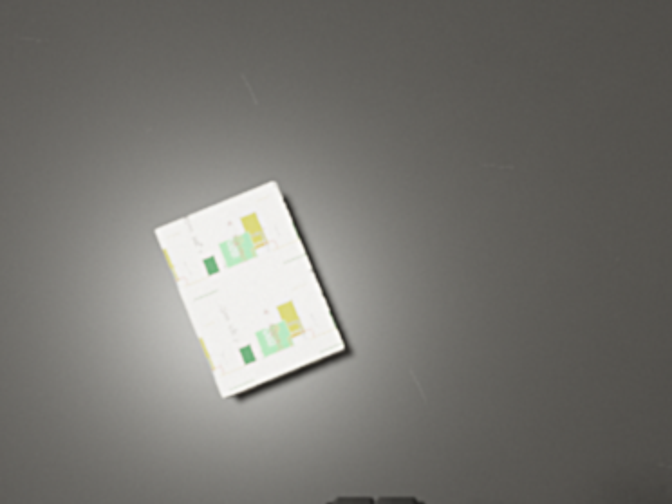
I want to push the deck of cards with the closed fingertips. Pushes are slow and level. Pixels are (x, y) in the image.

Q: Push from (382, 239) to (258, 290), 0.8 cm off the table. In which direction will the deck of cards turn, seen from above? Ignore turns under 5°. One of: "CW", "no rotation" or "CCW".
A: no rotation
